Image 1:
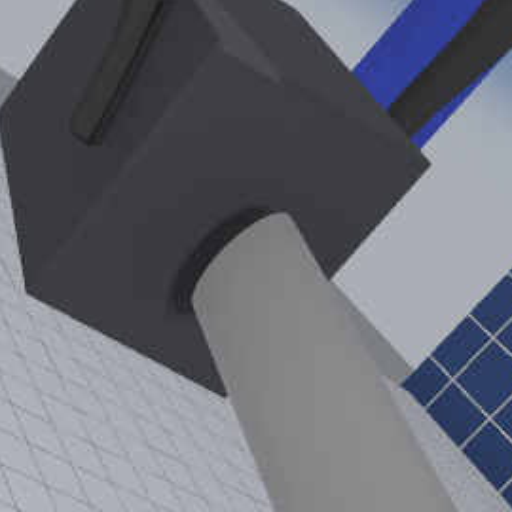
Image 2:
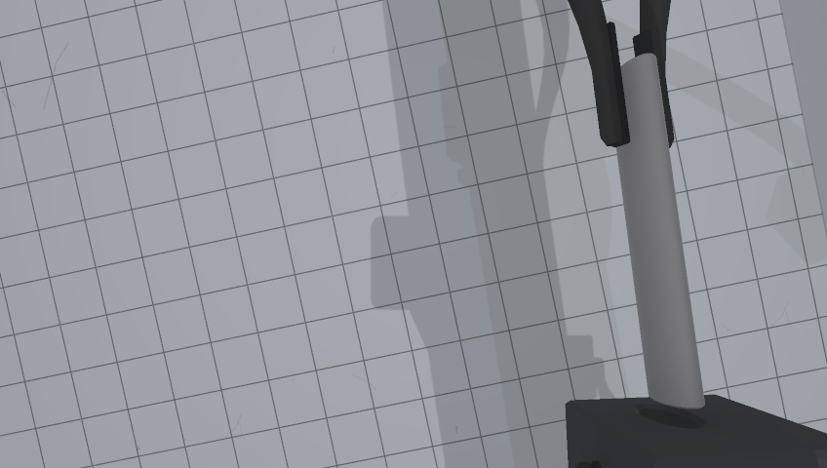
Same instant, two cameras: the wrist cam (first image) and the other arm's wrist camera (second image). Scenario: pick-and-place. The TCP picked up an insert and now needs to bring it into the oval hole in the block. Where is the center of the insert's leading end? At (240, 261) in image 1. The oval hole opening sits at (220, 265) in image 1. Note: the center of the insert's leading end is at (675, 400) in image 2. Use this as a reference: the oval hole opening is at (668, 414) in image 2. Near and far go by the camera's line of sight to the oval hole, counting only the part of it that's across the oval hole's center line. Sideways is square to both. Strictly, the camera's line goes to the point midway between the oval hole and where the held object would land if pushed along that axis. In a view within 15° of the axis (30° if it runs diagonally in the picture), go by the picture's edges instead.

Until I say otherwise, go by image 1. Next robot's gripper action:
Tilt the insert's back end 4 degrees closer to the camera, pivoting on its leading end. Turn it 2 degrees counterclockwise, as seen from its back end. Shift the insert 3.1 mm left and 2.1 mm farther from the camera. Then slide it straight in.
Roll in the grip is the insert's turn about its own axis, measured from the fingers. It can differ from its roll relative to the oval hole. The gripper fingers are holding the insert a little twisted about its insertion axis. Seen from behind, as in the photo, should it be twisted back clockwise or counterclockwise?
Counterclockwise
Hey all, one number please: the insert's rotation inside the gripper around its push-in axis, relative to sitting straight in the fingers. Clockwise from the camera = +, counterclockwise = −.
31°
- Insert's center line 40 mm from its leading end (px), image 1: (329, 447)
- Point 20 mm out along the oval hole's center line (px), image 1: (254, 339)
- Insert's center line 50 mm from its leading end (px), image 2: (645, 180)
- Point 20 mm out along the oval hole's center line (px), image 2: (662, 326)
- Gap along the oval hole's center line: 3.9 mm
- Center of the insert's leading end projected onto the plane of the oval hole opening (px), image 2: (676, 418)
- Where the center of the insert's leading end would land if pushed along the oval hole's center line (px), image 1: (234, 248)
